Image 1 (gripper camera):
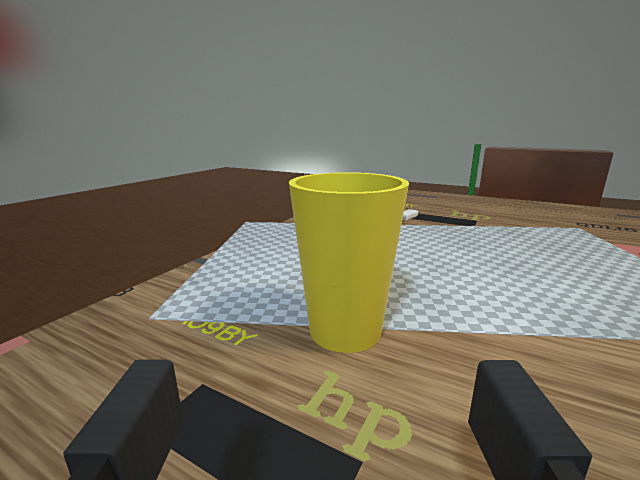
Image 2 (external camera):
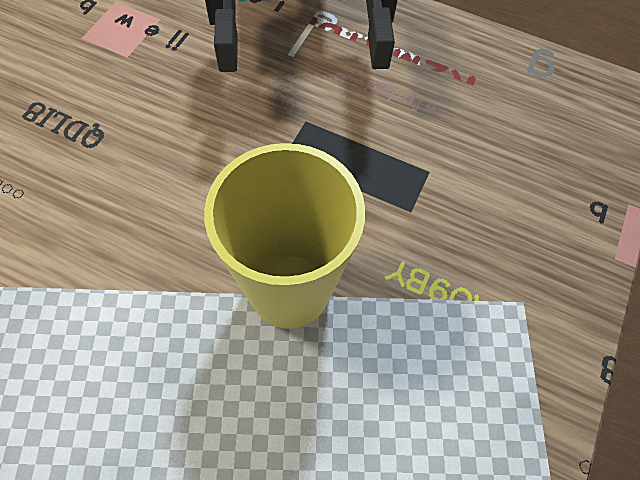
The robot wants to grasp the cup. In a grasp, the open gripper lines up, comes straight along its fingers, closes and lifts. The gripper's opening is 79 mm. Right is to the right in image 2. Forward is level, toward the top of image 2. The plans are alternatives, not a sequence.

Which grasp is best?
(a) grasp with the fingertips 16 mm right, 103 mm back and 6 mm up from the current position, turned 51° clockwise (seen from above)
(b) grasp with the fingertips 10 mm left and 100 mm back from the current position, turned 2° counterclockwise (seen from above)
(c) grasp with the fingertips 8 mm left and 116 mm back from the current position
(c)
